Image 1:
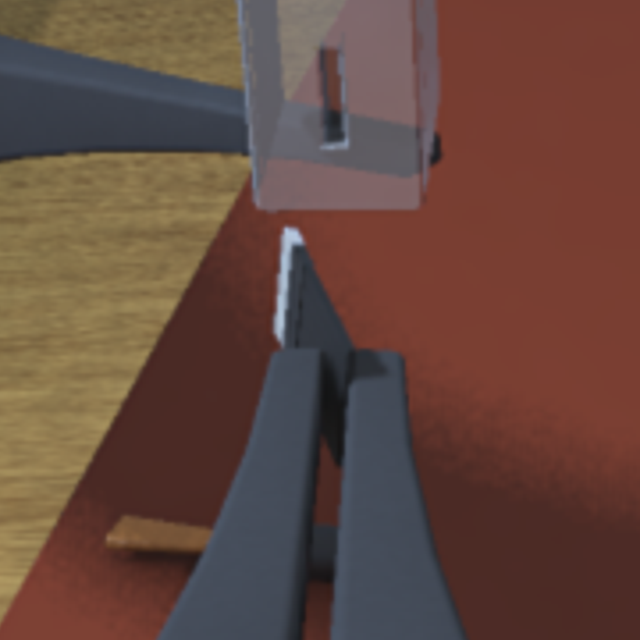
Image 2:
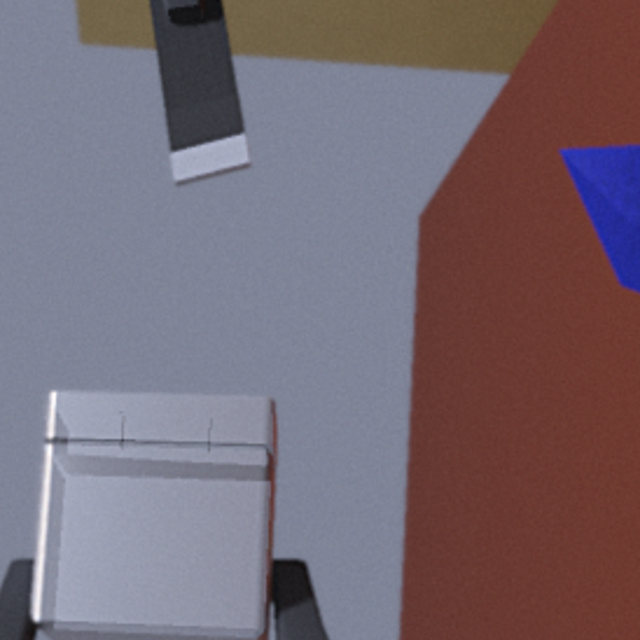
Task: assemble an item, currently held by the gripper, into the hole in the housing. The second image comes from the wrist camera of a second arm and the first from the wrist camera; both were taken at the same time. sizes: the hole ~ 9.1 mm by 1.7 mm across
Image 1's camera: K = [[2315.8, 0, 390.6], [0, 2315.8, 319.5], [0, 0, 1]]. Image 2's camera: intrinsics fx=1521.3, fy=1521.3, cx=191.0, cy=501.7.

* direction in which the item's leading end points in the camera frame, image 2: [0.11, 0.87, -0.49]
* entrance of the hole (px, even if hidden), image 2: (167, 413)
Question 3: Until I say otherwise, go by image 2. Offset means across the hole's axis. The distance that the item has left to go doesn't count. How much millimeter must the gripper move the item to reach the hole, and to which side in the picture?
3.4 mm to the left
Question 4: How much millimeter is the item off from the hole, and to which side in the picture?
3.4 mm to the right
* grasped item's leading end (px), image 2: (212, 174)
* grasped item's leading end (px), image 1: (285, 279)
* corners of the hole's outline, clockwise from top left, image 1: (319, 50), (338, 50), (344, 145), (325, 145)
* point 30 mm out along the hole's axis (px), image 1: (292, 262)
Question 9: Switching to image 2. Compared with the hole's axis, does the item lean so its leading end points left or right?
right
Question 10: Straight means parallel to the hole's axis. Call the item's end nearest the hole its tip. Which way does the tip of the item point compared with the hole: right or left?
Right
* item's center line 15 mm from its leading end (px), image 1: (314, 340)
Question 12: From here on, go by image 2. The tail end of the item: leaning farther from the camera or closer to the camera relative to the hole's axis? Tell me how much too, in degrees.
17 degrees farther
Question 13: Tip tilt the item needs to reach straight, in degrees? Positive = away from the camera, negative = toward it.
+17°
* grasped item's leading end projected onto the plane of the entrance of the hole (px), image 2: (199, 411)
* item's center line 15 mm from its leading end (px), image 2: (196, 72)
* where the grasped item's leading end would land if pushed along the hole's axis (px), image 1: (320, 134)
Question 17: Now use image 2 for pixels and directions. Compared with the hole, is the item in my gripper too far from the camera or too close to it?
It's too close to the camera.
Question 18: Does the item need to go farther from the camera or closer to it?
Farther from the camera, by 1.6 mm.
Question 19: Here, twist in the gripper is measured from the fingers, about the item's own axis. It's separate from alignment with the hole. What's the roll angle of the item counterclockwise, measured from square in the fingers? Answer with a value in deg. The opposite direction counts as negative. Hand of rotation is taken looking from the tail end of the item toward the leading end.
-5
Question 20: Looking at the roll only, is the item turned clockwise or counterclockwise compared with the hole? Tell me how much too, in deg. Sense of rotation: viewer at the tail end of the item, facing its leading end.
9 degrees clockwise
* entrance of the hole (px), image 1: (331, 98)
